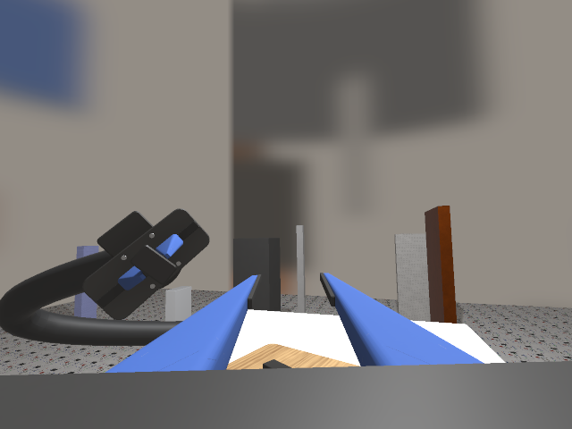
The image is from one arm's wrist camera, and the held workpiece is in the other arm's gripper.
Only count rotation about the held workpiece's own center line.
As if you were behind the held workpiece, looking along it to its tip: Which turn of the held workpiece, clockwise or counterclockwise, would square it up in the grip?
Counterclockwise
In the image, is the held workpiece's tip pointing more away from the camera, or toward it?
Toward
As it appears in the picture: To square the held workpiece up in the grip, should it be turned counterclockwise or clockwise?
Clockwise
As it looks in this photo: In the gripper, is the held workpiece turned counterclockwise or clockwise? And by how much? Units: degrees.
Counterclockwise, 9°
